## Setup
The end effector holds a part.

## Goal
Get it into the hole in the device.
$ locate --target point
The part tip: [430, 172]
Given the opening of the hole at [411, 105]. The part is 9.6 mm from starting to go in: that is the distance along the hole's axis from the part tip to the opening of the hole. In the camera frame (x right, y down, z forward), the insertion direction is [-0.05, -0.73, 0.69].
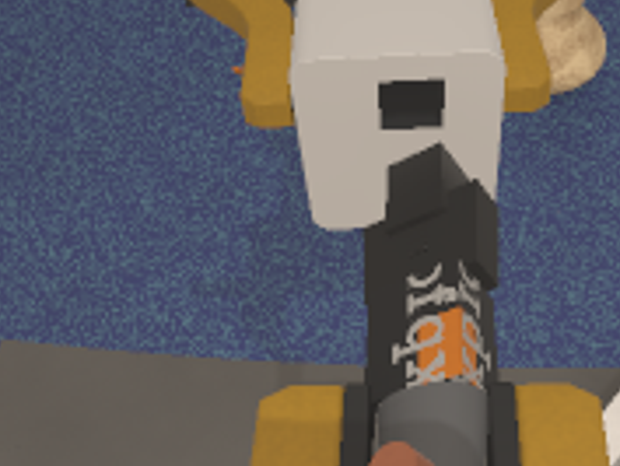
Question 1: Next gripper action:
Swing the part's tail end 3.0° right and 5.4° to the far side, pivoting on its leading end. Roll it 30.5° clockwise, as seen from its tail end. Move the part 1 mm left and 2 mm to the near side. Then push it straight in.

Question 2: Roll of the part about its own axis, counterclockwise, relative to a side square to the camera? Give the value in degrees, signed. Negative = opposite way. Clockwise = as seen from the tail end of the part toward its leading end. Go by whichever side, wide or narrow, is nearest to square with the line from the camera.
30.3
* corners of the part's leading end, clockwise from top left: [387, 164], [441, 140], [471, 180], [419, 202]
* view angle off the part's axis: 41.6°
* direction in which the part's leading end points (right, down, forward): [0.01, -0.66, 0.75]
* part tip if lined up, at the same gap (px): [415, 162]
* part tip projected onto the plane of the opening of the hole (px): [424, 115]
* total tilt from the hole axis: 6.2°
